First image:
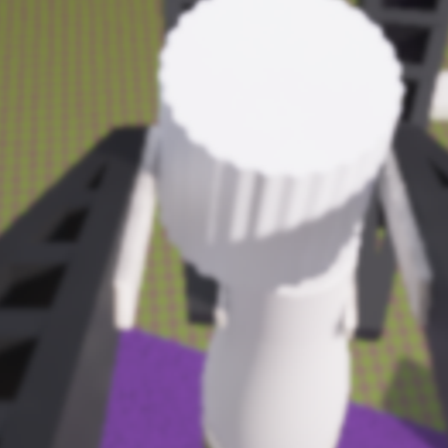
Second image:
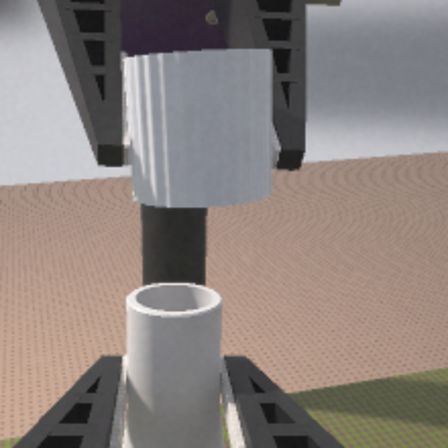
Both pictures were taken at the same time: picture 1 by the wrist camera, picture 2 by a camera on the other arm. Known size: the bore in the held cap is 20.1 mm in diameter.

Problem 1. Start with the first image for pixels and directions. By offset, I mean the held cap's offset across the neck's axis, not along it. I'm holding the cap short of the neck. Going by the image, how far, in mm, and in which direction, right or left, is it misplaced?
5.0 mm, left

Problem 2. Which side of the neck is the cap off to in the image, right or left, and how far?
Left, 5.0 mm

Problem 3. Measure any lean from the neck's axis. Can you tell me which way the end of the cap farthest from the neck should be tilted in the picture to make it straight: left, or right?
Left

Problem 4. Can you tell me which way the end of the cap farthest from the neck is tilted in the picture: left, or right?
Right

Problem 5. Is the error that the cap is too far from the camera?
No
